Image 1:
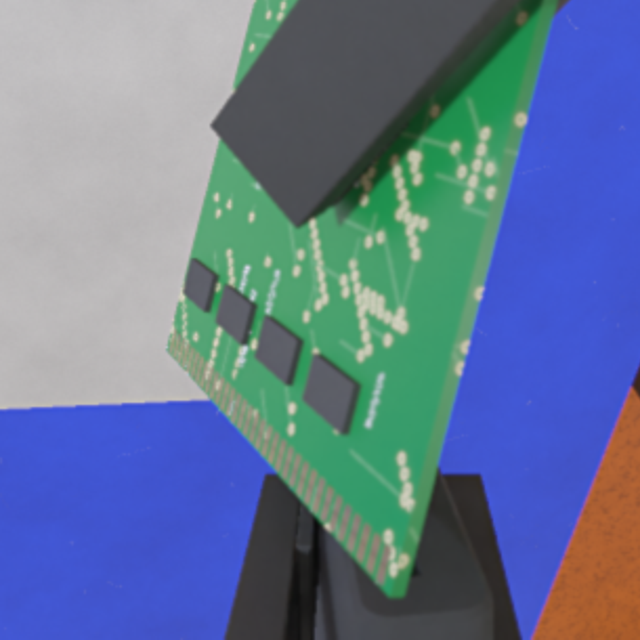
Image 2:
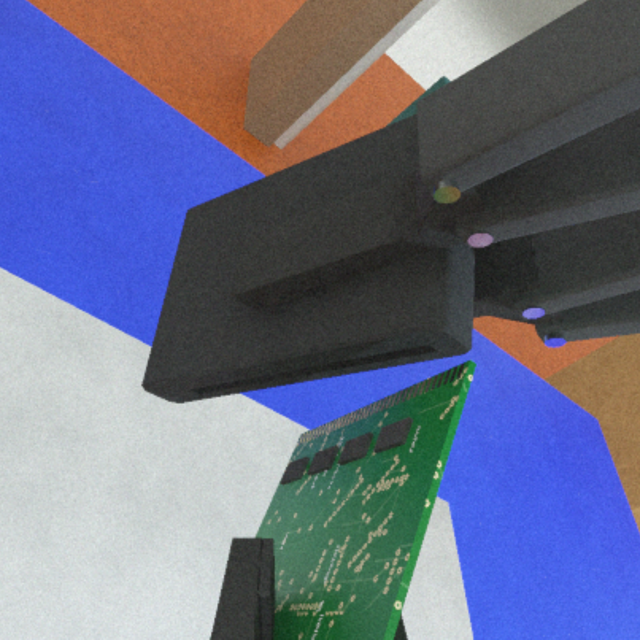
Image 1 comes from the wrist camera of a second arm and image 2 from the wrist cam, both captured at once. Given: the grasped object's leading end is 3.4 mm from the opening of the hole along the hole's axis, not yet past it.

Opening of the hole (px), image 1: (363, 423)
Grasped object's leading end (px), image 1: (255, 444)
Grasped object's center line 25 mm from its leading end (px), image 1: (305, 248)
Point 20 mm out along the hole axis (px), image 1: (360, 281)
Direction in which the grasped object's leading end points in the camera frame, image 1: [-0.25, 0.97, 0.02]
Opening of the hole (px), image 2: (298, 372)
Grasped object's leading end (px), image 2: (374, 404)
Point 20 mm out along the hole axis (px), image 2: (285, 462)
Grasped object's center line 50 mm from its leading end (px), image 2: (286, 631)
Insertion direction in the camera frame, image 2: [0.14, -0.86, 0.50]
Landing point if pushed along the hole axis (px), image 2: (376, 389)
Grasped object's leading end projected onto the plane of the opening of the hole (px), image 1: (256, 470)
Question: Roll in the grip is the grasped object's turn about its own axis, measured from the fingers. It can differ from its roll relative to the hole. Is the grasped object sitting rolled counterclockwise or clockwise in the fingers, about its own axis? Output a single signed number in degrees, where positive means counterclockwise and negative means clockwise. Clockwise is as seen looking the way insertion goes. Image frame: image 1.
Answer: -30.8
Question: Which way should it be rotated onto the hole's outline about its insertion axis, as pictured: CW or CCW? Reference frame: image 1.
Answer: CW
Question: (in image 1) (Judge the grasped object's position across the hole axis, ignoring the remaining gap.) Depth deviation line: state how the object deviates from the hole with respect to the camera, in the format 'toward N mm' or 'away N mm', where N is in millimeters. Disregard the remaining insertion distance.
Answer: toward 12 mm
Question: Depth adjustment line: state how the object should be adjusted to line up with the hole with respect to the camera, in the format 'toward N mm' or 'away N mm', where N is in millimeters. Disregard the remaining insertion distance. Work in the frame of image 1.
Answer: away 12 mm
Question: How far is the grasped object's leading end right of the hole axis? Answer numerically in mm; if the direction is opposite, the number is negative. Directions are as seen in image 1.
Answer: -14
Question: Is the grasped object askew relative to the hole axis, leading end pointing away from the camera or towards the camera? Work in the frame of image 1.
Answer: Towards
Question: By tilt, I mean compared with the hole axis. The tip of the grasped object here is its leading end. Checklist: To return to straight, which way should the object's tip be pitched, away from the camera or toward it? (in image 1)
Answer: The tip should be pitched 6.7° away from the camera.
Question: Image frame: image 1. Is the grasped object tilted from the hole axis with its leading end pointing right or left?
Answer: Left
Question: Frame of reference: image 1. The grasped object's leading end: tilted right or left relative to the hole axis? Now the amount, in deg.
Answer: Left, 15.7°
